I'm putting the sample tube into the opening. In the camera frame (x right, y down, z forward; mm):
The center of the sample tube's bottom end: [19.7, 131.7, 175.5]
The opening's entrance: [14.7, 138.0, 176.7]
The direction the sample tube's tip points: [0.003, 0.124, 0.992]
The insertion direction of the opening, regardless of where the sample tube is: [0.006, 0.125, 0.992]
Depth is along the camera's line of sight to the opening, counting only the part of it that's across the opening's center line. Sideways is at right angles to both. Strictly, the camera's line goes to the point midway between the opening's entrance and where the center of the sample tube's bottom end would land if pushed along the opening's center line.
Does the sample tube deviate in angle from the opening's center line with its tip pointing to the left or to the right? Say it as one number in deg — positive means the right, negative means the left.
0
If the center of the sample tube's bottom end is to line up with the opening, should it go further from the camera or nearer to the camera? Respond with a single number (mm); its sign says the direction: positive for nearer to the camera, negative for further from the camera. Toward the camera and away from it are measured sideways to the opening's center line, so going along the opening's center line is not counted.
-5.3
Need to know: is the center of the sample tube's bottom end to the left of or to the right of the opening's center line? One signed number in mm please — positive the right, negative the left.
5.9
